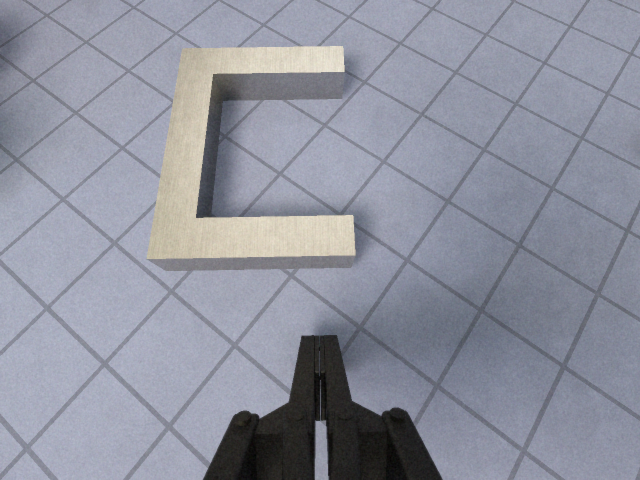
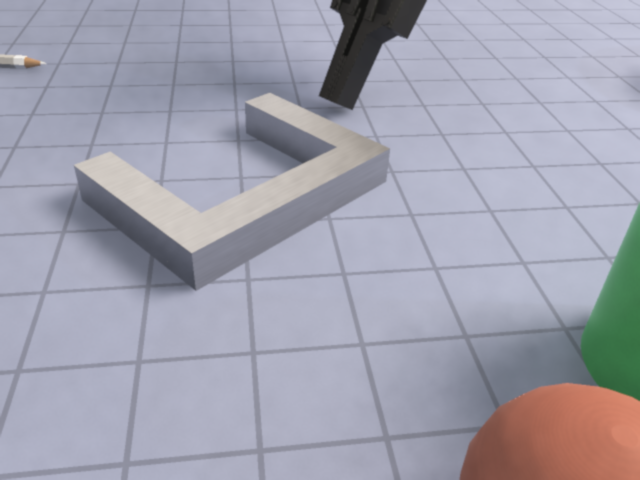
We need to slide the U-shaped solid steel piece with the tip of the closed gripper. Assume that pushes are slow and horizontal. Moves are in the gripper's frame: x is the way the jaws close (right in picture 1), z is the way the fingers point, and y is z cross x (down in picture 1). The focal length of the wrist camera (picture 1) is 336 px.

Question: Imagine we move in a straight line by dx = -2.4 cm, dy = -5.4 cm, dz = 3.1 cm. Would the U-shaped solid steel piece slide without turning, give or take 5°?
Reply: Yes
